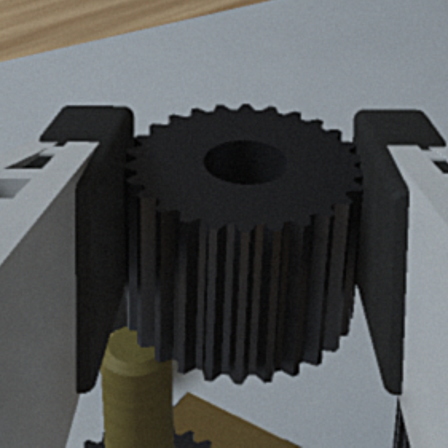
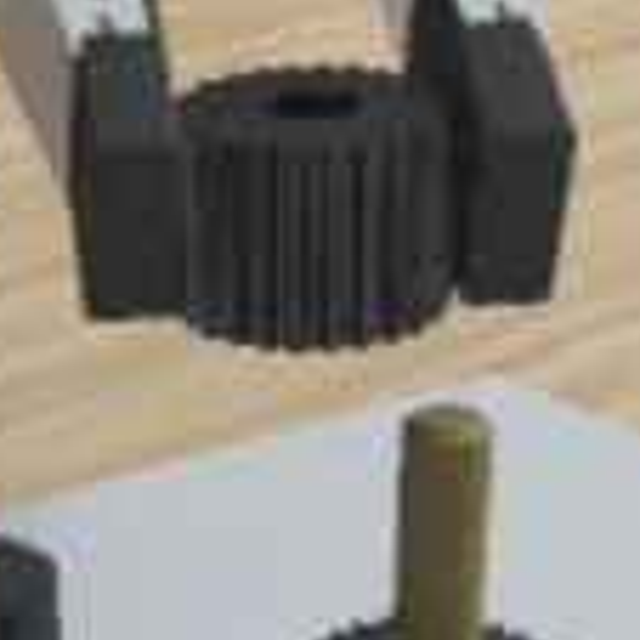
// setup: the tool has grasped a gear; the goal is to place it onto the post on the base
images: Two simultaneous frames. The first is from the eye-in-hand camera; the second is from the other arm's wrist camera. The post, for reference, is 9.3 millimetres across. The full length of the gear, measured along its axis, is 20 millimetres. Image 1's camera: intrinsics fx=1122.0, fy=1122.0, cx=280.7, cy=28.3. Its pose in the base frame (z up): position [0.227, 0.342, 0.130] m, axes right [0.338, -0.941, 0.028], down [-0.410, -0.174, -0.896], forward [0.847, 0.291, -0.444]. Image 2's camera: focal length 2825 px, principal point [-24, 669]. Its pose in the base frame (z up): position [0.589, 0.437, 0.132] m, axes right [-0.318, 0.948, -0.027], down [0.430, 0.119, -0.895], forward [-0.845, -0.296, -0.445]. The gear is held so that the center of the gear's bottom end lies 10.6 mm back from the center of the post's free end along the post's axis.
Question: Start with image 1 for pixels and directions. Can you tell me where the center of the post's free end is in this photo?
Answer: [135, 343]

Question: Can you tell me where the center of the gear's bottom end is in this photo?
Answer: [239, 304]

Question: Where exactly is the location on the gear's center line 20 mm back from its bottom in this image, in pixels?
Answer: [245, 162]

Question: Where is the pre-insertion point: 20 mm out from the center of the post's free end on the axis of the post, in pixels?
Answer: [130, 216]

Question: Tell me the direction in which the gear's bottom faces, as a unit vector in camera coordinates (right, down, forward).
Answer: [-0.05, 0.91, 0.41]

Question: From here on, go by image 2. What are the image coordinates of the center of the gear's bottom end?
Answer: [309, 302]

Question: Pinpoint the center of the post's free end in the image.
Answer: [447, 415]

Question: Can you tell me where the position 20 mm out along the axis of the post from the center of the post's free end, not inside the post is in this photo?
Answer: [457, 220]

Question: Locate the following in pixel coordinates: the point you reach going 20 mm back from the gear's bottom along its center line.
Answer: [310, 105]

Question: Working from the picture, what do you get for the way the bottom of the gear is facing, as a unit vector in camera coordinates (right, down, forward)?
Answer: [0.05, 0.88, 0.47]

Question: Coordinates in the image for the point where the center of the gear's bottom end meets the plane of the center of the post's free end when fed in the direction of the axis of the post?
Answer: [307, 403]

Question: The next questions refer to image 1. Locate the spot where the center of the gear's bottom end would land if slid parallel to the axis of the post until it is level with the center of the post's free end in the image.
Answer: [238, 370]

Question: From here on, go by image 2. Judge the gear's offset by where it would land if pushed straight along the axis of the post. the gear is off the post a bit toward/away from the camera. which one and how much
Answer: away, 2.3 mm

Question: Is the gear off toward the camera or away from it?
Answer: away

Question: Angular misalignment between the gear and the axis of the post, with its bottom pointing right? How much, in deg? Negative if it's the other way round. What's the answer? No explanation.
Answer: 1

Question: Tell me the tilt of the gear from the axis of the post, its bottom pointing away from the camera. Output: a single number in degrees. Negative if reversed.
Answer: 2

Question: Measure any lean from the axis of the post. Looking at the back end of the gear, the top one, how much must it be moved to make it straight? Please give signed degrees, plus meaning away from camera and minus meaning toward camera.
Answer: +2°

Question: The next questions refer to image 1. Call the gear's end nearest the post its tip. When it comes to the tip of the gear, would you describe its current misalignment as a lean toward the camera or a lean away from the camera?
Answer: Toward

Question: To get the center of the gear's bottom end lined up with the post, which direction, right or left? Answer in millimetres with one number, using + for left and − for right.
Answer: 12.9
